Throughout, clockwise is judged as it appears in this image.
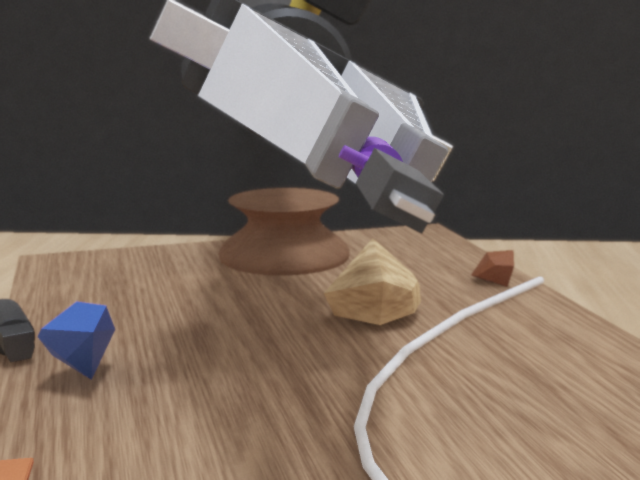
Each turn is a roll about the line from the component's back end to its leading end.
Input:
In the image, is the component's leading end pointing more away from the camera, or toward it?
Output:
Toward
